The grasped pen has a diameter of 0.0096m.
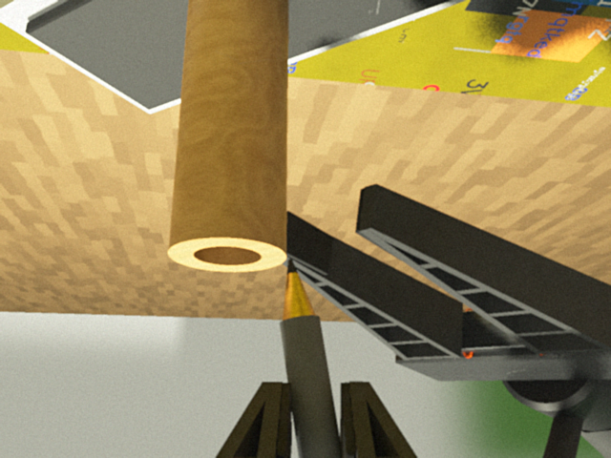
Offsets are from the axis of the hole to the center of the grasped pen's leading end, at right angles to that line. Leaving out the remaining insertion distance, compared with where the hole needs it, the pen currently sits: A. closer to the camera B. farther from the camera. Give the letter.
A
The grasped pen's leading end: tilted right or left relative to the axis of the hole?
left
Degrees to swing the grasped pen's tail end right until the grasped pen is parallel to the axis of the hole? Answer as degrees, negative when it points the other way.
-9
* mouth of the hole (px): (227, 256)
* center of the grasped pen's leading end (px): (290, 259)
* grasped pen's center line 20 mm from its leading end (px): (302, 342)
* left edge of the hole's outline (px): (193, 255)
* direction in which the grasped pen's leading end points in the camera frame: [-0.16, -0.93, 0.34]
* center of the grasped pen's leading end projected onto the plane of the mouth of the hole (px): (290, 255)
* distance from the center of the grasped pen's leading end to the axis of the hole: 15 mm
